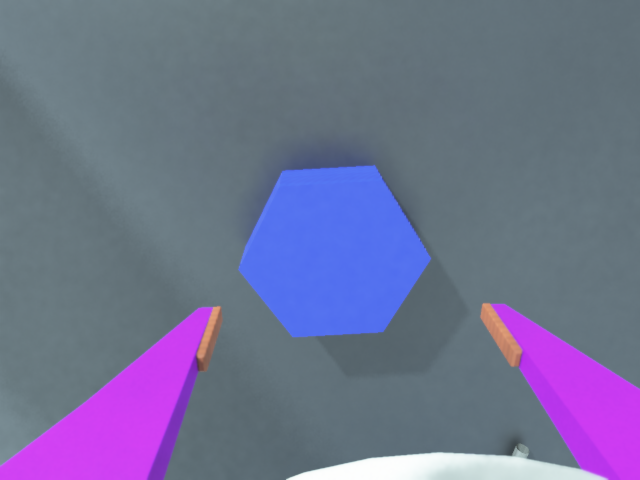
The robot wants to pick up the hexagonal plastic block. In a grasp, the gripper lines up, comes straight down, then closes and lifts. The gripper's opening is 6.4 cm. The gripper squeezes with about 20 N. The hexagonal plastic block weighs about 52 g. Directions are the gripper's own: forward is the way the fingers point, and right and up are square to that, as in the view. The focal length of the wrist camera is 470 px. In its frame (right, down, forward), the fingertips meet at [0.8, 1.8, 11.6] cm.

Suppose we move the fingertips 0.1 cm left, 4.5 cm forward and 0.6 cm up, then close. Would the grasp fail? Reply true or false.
true

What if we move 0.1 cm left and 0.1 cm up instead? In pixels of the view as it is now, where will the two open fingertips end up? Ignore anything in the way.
[218, 308] and [477, 304]

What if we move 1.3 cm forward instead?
[230, 287] and [464, 285]
